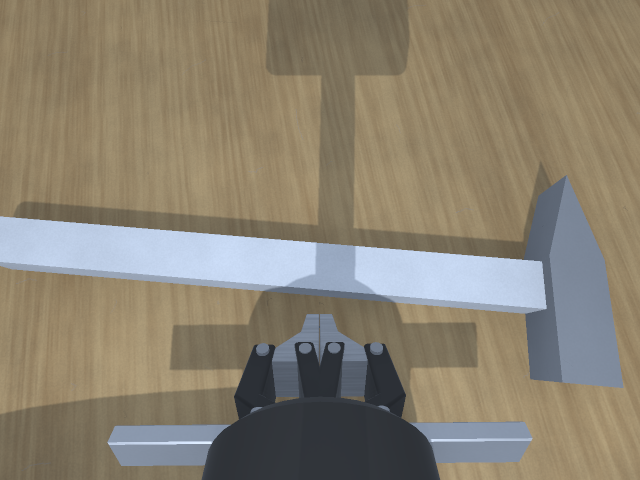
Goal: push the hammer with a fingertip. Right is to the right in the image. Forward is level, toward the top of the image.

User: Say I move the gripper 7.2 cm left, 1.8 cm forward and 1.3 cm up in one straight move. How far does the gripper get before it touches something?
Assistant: All the way

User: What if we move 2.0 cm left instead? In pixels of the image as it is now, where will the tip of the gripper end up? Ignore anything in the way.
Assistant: (271, 331)

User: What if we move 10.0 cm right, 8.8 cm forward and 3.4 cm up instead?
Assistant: (567, 102)

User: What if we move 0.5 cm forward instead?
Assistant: (319, 318)
